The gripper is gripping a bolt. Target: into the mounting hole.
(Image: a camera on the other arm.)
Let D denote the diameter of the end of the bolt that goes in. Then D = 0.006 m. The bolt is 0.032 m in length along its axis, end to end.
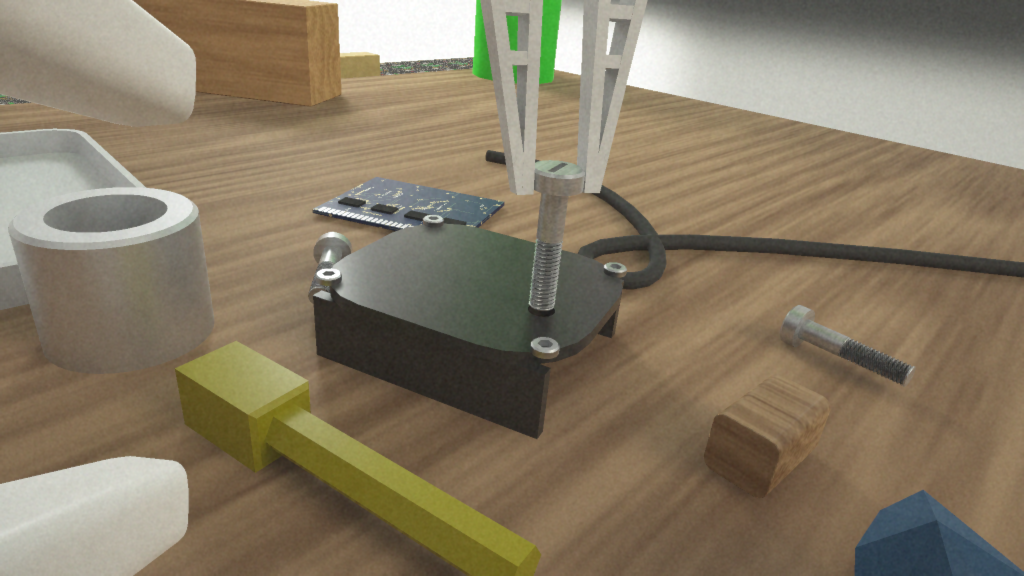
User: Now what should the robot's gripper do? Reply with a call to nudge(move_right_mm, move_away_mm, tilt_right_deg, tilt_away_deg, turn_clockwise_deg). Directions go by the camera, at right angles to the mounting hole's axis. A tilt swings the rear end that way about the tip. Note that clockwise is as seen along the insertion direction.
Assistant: nudge(0.1, 0.1, 0, 0, 0)
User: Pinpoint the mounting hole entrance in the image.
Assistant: (541, 309)
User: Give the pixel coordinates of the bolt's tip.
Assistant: (541, 305)
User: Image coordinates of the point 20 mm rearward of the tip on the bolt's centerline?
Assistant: (551, 223)
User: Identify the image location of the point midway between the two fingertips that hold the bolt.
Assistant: (555, 192)
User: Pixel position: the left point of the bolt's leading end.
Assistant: (528, 303)
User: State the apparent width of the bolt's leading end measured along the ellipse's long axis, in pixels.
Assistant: 25 px
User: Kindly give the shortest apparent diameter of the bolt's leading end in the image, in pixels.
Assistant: 12 px
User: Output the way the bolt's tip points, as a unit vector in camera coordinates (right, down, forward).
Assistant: [-0.08, 0.89, 0.45]
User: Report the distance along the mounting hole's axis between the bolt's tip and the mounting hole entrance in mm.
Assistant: 1 mm
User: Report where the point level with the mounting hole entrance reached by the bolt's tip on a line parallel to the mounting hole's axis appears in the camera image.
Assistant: (541, 310)
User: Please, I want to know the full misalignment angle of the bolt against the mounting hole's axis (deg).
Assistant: 0.4 degrees
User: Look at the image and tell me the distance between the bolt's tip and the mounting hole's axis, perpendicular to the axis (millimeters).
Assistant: 0 mm
